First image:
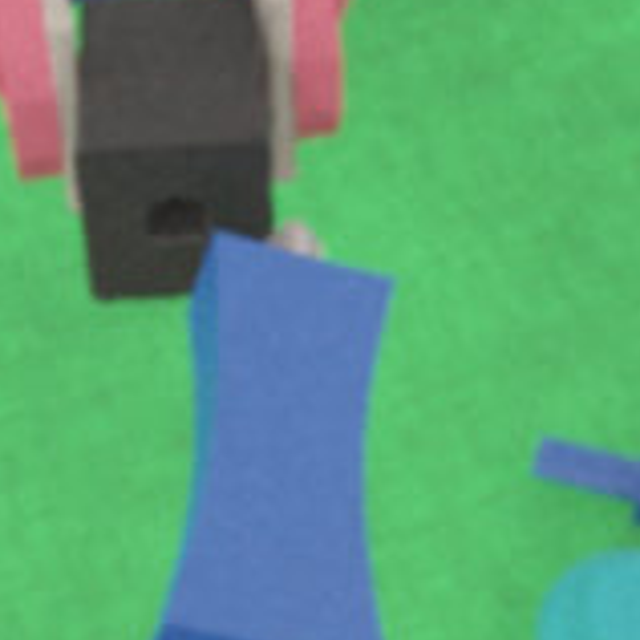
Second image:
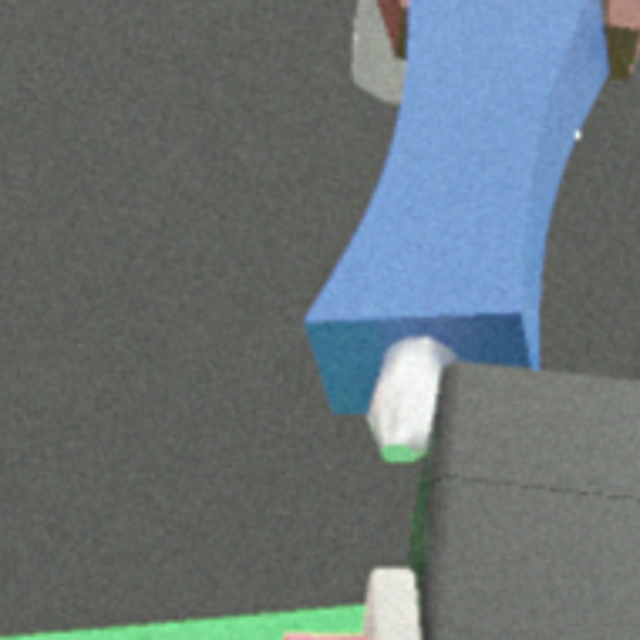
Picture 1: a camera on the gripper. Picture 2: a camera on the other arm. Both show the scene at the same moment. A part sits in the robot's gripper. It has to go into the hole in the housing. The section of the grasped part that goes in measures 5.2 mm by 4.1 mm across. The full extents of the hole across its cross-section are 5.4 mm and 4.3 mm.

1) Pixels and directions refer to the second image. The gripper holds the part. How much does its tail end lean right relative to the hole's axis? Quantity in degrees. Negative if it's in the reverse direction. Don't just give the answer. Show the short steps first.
Leading end at x=398, y=454
50 mm back along its center line: x=515, y=13
If it were straight, that would be at x=442, y=3
The difference has a component of 72.7 px right
At about 12.31 px/mm, that's 72.7 / 12.31 = 5.9 mm
Its tail end leans asin(5.9 / 50) = 7° that way, so its leading end points left
Answer: 7

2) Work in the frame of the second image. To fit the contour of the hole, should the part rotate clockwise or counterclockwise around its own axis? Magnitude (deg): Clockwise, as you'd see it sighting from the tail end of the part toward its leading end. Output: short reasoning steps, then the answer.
Across its leading end, its midline runs from x=382, y=454 to x=415, y=454
Matched to the hole, that would run from x=382, y=451 to x=415, y=457
So it's rolled about 18° clockwise
Answer: counterclockwise, 18°

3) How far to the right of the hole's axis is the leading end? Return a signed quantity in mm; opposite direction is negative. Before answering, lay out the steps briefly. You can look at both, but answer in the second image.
Leading end at x=398, y=454, hole at x=551, y=462
Gap along the axis ≈ 0.3 mm
Pushed straight in, it lands at x=398, y=457
Its miss has a component of 152.6 px left
Scale that way ≈ 15.65 px/mm
Offset = 152.6 / 15.65 = 9.8 mm
Answer: -9.8
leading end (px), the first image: x=295, y=230
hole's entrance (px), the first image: x=178, y=224
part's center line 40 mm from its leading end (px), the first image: x=265, y=604
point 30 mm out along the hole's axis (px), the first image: x=187, y=487
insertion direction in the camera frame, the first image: [-0.02, -0.63, 0.77]
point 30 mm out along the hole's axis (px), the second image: x=559, y=161
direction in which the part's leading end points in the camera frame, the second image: [-0.26, 0.78, -0.57]
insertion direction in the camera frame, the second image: [-0.15, 0.80, -0.58]
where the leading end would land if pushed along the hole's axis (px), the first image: x=294, y=228

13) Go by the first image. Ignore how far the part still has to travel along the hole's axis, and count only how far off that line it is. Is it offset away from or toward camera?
Away

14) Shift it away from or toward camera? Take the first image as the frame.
Toward
